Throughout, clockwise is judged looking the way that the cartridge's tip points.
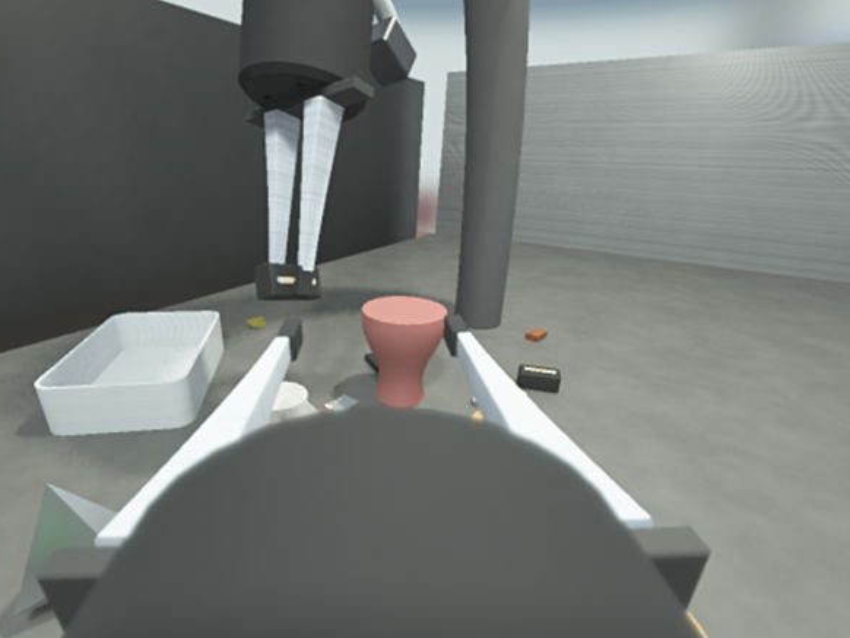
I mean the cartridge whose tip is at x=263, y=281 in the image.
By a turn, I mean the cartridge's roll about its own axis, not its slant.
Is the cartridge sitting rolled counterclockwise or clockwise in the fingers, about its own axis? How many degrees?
13° clockwise
